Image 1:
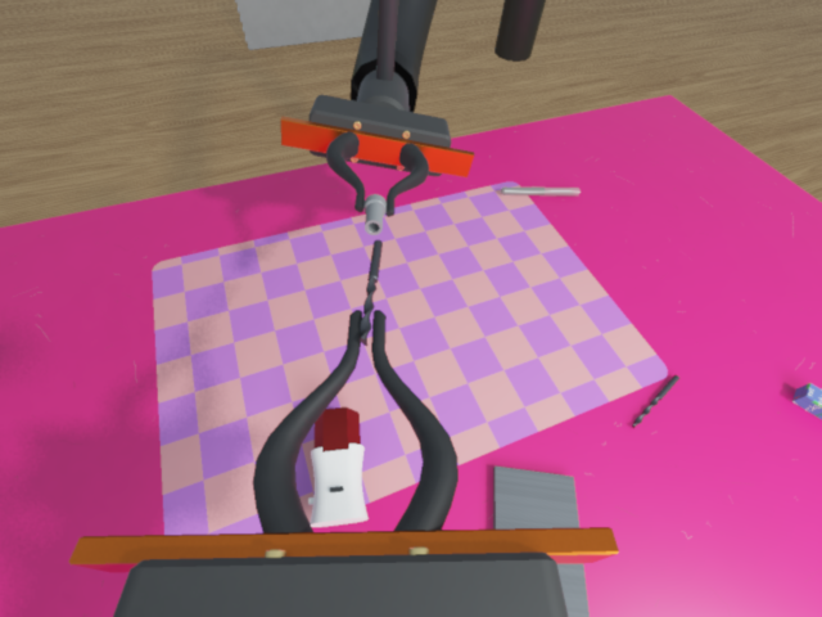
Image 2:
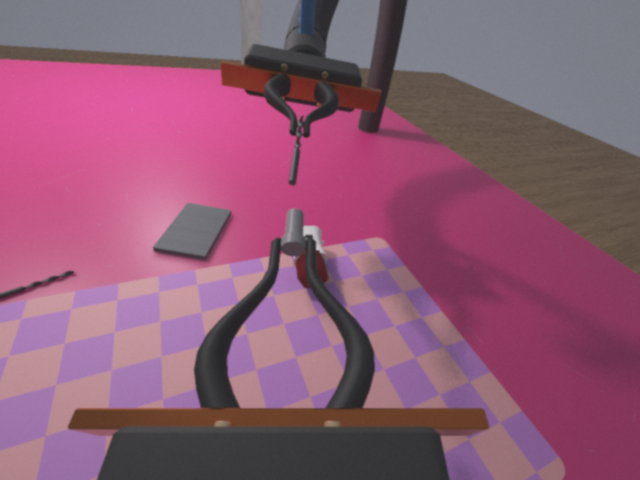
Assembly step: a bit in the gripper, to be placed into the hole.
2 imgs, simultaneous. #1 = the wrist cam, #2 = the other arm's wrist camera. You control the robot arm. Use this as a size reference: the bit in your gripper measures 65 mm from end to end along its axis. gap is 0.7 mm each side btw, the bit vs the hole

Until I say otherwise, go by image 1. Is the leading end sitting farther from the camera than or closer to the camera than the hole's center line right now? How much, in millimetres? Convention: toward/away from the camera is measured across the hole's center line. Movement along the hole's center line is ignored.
Closer, 5.2 mm
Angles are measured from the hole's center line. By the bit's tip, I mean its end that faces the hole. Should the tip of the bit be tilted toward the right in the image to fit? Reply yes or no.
no
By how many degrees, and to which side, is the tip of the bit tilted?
2.7° to the right
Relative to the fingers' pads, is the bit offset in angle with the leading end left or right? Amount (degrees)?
Right, 2.3°
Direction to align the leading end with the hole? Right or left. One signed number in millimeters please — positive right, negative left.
-2.9
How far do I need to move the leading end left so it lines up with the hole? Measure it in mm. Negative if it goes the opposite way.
2.9
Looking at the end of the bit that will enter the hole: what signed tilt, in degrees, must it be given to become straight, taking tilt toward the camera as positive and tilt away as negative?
3.5°
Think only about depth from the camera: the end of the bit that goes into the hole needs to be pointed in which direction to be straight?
Toward the camera
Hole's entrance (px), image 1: x=373, y=228
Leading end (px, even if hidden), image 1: x=378, y=243
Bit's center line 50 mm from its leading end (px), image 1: x=368, y=313
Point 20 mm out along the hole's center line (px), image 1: x=371, y=251
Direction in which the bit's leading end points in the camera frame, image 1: [0.02, -0.67, 0.74]
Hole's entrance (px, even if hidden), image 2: x=295, y=214
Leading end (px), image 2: x=292, y=183
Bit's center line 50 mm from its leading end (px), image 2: x=299, y=130
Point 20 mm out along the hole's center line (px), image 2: x=297, y=189
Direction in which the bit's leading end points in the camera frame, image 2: [-0.05, 0.81, -0.58]
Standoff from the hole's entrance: 19.6 mm
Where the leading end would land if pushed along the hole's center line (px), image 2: x=290, y=207
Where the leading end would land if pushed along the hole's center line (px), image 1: x=379, y=220
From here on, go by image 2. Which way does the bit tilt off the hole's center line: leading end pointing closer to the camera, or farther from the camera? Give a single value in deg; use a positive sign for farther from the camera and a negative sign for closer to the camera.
3.6
